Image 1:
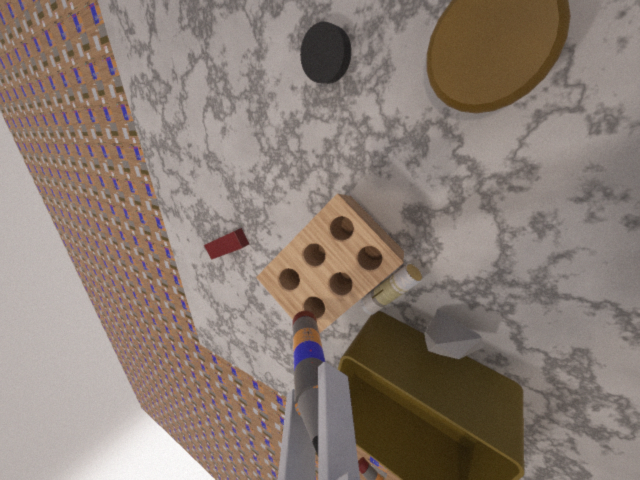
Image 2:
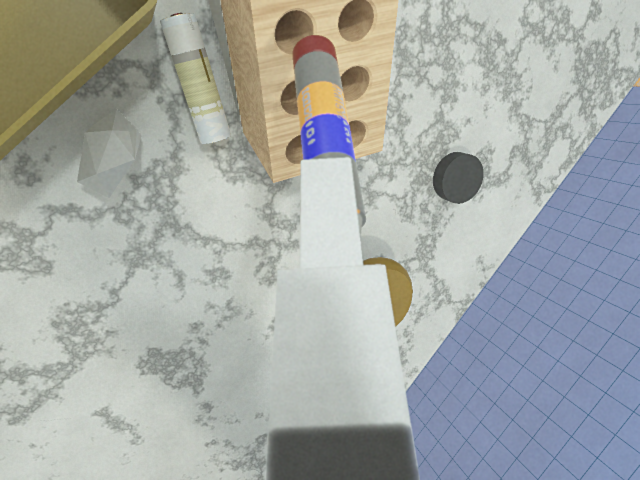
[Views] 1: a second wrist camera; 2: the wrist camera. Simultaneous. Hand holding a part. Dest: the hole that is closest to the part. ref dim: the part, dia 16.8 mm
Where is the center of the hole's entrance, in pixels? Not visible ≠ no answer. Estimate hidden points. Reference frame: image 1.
(313, 307)
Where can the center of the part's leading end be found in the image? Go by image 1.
(304, 321)
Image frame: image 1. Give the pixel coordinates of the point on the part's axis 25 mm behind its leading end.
(306, 339)
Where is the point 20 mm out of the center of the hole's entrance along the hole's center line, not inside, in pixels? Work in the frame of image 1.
(305, 317)
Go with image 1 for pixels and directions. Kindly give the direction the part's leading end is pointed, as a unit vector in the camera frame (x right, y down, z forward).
[-0.10, -0.17, 0.98]
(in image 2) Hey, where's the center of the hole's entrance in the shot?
(295, 34)
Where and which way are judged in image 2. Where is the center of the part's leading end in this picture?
(313, 52)
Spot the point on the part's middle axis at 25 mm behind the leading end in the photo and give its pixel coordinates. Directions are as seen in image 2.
(320, 98)
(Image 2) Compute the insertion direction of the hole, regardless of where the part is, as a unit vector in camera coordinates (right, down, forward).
[-0.41, -0.66, 0.63]
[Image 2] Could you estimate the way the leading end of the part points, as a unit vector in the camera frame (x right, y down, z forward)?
[-0.10, -0.87, 0.48]
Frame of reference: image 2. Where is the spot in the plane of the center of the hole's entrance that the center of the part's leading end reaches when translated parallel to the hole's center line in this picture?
(292, 32)
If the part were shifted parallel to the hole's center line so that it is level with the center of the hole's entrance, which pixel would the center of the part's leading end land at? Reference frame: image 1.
(314, 310)
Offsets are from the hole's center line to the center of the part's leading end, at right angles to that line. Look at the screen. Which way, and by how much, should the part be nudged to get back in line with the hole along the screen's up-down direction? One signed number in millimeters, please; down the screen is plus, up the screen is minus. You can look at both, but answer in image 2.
+0.9 mm
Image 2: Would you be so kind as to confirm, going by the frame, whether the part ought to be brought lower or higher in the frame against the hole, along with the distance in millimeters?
Lower, 0.9 mm
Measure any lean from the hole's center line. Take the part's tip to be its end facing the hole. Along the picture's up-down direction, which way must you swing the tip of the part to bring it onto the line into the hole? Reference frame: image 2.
Downward
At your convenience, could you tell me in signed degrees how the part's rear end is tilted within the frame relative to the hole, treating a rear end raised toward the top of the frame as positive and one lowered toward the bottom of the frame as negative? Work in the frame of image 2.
-14°
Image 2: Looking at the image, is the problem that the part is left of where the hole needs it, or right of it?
It's left of it.
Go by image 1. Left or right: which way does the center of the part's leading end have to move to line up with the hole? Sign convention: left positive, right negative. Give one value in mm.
0.4
